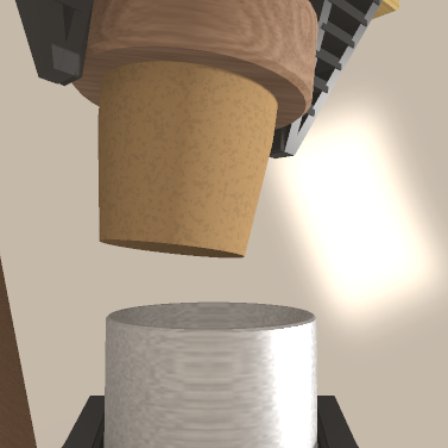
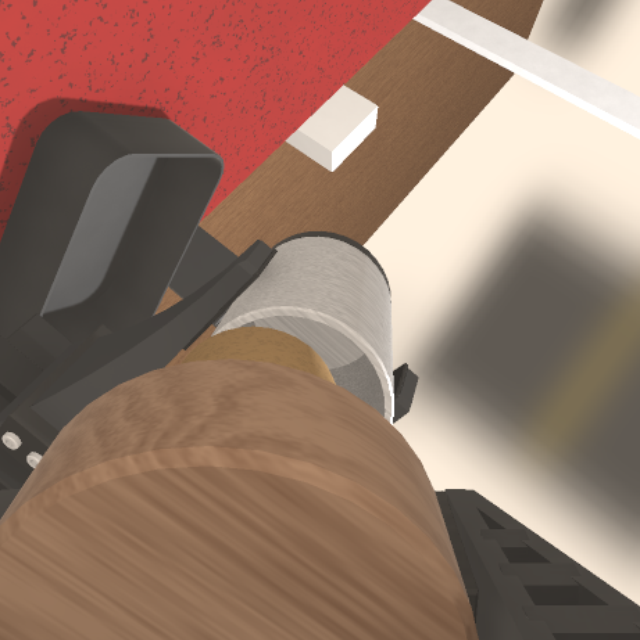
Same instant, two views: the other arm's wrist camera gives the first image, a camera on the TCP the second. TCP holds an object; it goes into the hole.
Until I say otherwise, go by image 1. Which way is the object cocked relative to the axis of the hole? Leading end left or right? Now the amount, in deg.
left, 6 degrees
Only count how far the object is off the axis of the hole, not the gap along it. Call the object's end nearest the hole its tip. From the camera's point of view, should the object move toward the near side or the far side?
Toward the near side.
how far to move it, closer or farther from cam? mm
closer, 3 mm
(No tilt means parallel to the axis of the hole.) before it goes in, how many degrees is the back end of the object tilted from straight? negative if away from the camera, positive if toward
-5°
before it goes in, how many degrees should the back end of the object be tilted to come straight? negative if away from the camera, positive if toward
+5°
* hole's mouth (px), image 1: [211, 313]
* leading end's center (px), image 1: [172, 249]
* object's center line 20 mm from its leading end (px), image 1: [185, 142]
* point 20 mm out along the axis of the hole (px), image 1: [211, 198]
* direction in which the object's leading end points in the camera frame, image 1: [-0.10, 0.98, -0.15]
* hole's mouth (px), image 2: [290, 403]
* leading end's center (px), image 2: [254, 403]
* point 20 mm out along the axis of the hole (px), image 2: [268, 478]
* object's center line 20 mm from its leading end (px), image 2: [241, 491]
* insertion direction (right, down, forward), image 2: [0.13, -0.24, 0.96]
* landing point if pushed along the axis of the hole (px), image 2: [267, 369]
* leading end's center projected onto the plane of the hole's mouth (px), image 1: [172, 311]
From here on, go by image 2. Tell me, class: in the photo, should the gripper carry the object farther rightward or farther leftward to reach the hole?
It should carry it farther rightward.
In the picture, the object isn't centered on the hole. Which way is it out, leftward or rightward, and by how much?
Leftward, 6 mm
